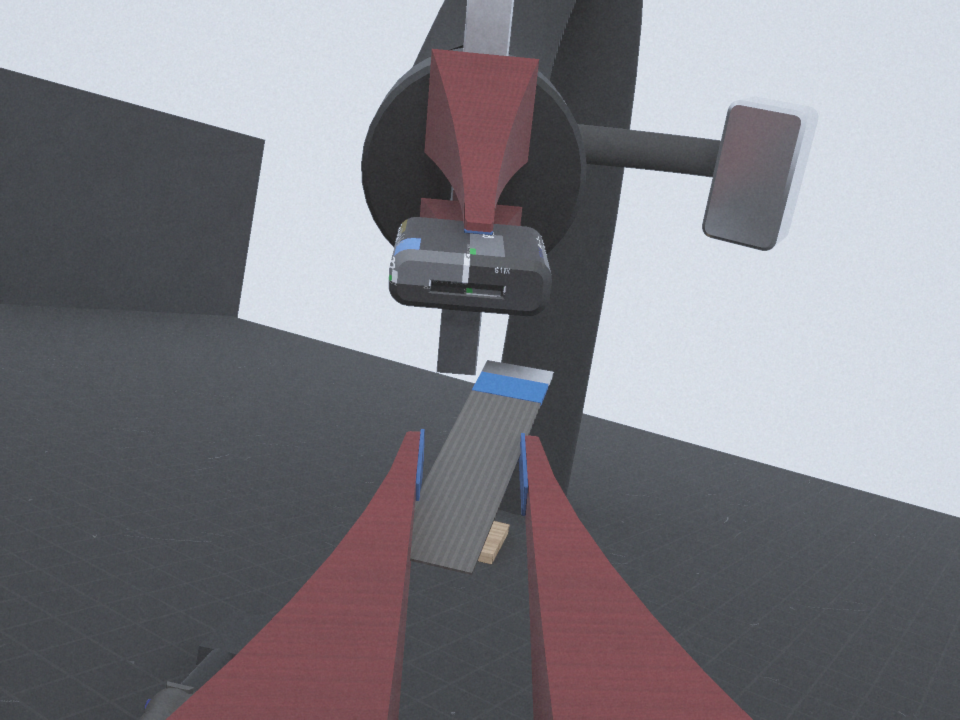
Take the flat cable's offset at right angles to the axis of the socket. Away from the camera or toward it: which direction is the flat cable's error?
Away from the camera.

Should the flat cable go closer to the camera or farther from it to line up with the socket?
Closer

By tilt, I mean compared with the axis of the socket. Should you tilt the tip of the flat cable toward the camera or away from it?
away

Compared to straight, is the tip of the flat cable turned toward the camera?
Yes

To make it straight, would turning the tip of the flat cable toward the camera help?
No

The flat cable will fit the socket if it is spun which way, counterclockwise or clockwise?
clockwise

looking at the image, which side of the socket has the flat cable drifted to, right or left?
right

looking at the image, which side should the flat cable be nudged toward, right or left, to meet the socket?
left

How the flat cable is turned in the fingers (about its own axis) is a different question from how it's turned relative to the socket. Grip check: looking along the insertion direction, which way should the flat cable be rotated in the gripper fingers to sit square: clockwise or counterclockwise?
Clockwise

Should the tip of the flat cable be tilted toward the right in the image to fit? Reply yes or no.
no
